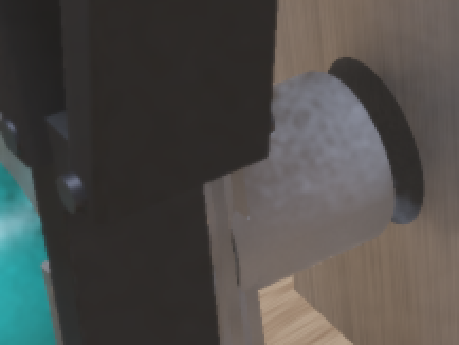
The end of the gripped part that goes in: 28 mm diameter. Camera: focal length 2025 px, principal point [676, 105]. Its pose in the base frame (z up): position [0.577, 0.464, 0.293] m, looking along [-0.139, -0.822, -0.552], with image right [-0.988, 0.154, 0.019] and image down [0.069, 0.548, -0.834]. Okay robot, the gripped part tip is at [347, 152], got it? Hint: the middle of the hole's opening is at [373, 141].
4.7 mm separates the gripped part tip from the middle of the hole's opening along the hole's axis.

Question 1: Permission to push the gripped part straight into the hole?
Yes. It's lined up and straight, so slide it straight in.

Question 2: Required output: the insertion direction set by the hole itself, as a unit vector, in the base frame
[-0.85, -0.52, 0.00]

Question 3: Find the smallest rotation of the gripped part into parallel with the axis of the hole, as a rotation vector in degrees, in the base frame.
[0, 0, 0]
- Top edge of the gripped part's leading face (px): [314, 73]
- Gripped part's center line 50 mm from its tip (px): [47, 277]
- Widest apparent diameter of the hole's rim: 179 px
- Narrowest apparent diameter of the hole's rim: 76 px
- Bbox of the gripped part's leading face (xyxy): [302, 72, 394, 230]
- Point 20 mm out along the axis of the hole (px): [261, 188]
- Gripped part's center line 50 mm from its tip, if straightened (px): [47, 277]
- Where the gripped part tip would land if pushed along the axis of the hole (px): [372, 141]
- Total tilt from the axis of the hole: 0 degrees
